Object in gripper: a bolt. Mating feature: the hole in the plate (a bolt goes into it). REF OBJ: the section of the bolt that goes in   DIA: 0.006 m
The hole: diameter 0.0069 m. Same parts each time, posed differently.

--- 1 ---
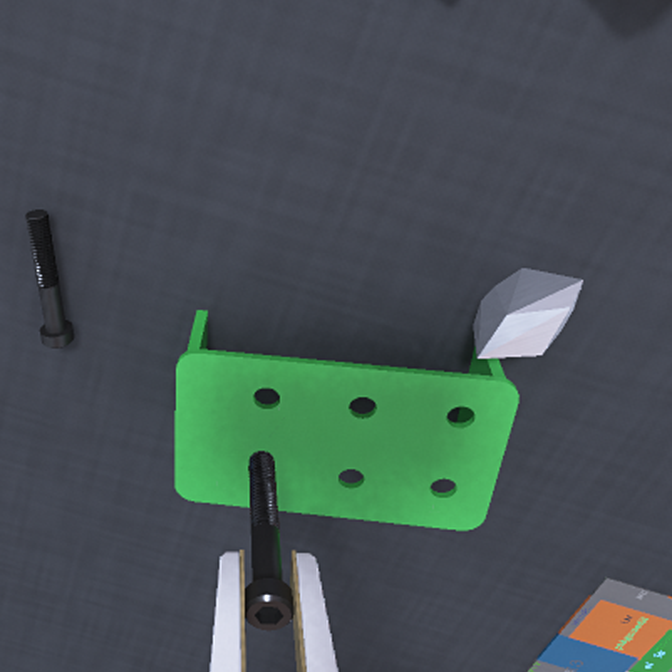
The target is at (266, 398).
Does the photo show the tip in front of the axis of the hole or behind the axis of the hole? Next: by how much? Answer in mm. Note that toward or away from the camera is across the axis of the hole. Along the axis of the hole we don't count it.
behind, 1.7 mm
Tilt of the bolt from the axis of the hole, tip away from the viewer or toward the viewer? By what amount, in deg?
away, 1°
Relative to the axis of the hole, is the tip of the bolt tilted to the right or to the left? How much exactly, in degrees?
left, 5°
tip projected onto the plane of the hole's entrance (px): (265, 403)
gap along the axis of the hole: 20.0 mm

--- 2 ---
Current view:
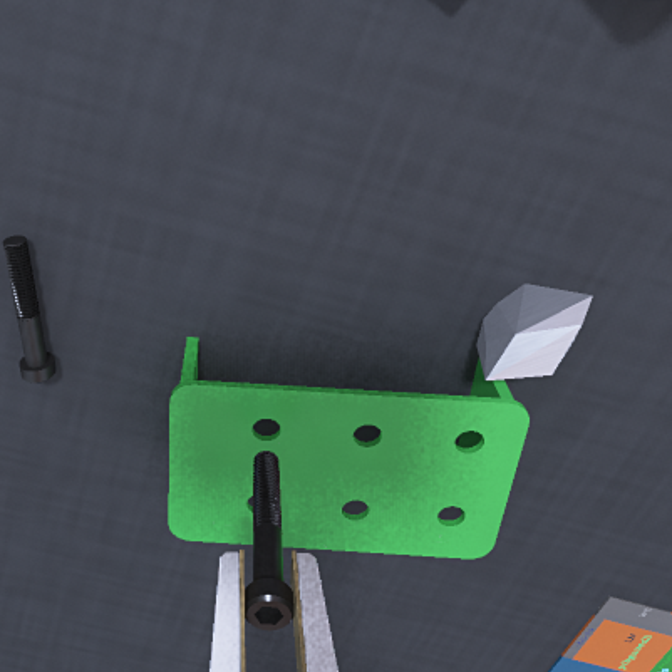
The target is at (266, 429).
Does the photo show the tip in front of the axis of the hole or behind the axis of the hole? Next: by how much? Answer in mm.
behind, 1.7 mm
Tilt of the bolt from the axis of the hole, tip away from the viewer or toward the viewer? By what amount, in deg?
0°
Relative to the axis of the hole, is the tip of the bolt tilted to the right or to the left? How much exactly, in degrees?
0°
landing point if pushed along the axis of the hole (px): (265, 435)
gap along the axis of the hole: 8.3 mm

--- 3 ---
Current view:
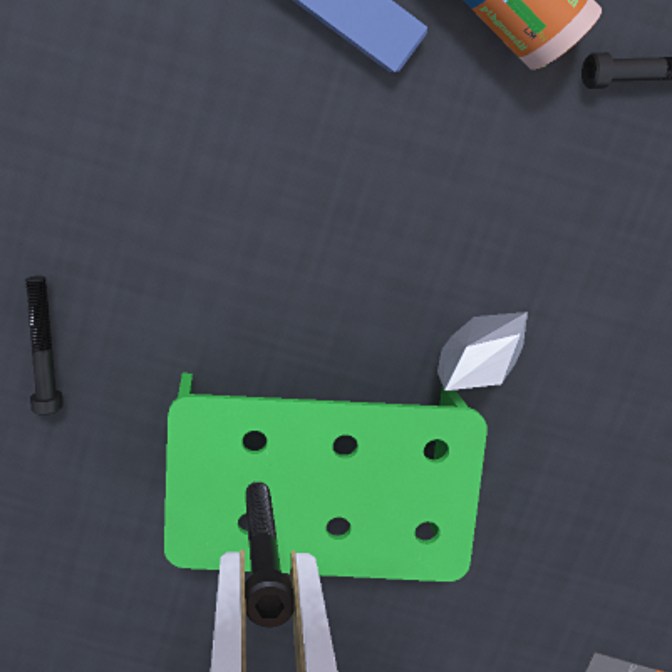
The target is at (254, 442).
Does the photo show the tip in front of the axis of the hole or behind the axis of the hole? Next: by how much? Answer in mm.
behind, 0.3 mm
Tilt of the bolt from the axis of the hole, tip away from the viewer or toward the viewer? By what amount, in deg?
away, 1°
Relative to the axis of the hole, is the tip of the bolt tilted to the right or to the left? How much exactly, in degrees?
left, 1°
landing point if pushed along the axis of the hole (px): (254, 443)
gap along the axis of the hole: 24.5 mm

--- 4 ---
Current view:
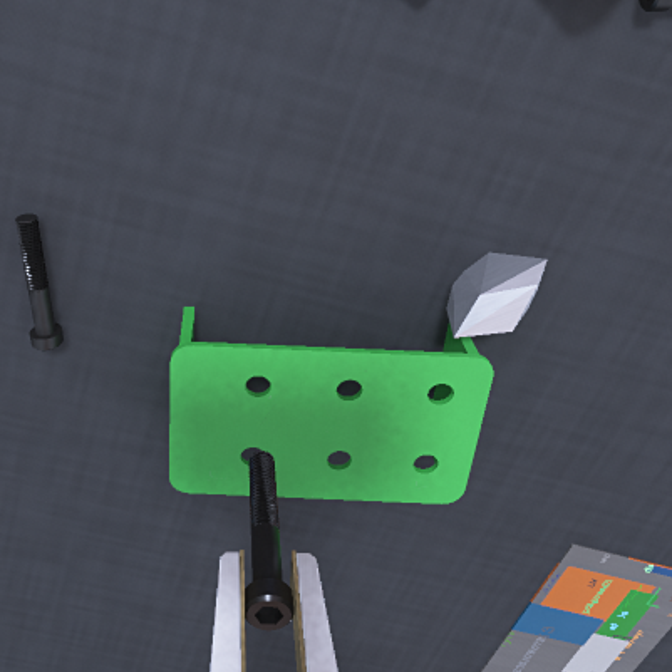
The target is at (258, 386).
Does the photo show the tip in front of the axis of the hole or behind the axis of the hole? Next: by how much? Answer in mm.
0.0 mm
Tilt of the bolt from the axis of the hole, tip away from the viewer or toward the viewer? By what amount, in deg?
0°
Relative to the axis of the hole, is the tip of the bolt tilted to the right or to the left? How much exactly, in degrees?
0°
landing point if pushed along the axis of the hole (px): (258, 386)
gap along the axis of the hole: 27.6 mm

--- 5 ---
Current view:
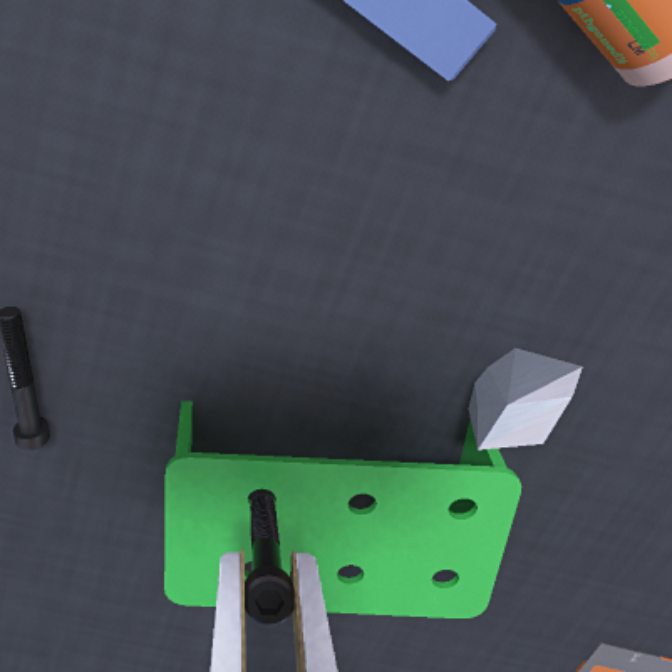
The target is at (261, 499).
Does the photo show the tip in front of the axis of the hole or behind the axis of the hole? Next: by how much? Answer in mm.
in front, 2.7 mm
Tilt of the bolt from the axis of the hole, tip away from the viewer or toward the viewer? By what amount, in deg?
away, 22°
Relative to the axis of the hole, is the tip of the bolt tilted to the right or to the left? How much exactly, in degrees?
left, 1°
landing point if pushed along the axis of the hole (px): (262, 491)
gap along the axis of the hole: 4.4 mm

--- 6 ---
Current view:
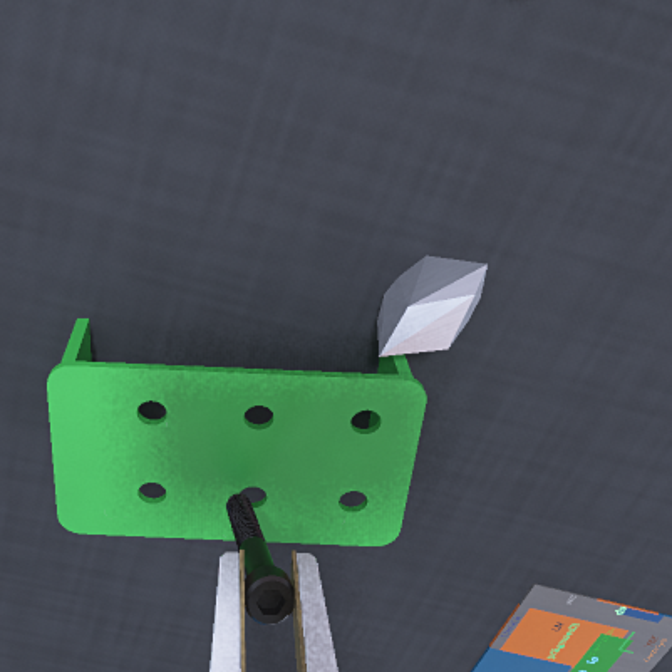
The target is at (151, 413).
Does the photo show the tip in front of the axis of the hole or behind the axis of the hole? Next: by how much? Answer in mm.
behind, 21.6 mm
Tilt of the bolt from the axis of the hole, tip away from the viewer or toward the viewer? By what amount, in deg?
away, 22°
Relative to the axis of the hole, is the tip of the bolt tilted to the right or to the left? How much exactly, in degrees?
left, 7°
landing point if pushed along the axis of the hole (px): (238, 490)
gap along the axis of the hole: 4.5 mm

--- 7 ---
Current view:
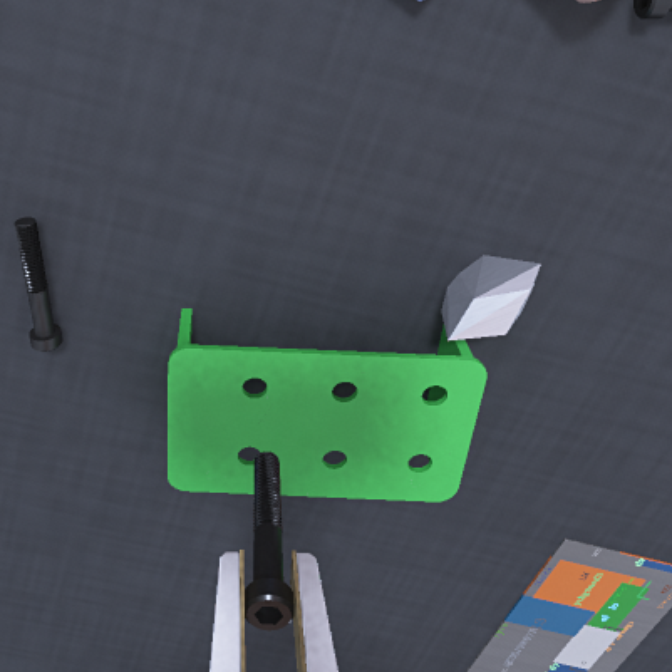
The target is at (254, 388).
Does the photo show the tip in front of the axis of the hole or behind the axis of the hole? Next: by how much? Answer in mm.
in front, 2.4 mm
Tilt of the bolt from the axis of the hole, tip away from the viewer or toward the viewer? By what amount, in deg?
away, 2°
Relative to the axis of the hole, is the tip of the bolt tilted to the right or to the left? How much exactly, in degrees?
right, 2°
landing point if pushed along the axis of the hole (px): (262, 380)
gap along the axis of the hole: 29.5 mm

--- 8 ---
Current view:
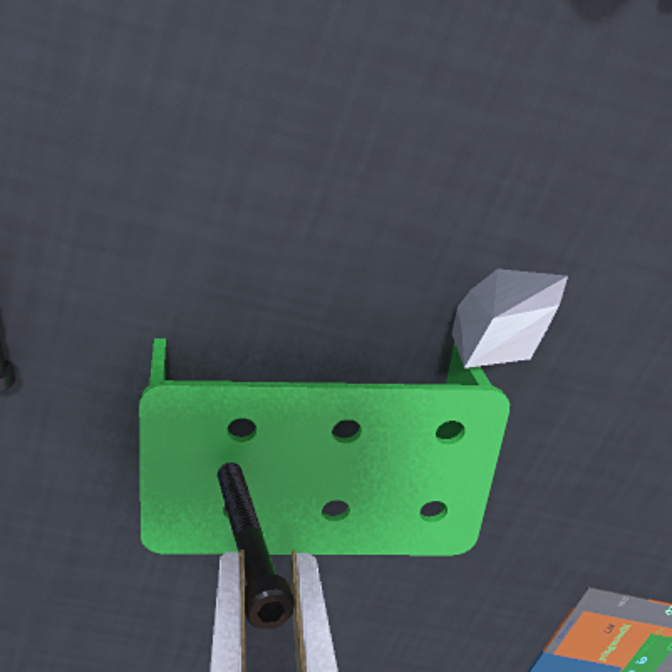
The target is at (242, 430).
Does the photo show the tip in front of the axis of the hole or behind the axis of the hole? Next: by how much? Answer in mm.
behind, 9.8 mm
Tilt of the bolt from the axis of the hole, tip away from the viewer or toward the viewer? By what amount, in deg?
away, 4°
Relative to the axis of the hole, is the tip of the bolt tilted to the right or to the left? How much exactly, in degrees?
left, 9°
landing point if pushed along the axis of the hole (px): (228, 464)
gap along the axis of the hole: 2.4 mm
